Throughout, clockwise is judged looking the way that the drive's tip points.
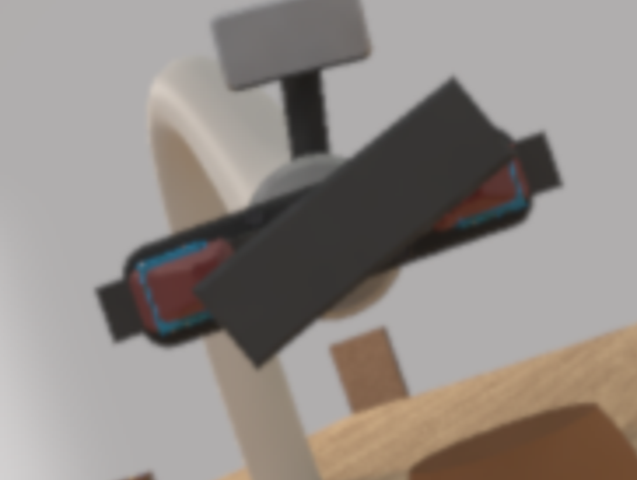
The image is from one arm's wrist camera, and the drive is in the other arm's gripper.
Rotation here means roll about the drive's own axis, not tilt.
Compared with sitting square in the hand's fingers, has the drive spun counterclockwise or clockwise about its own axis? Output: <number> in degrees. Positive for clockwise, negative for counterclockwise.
20
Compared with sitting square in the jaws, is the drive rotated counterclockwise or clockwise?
clockwise
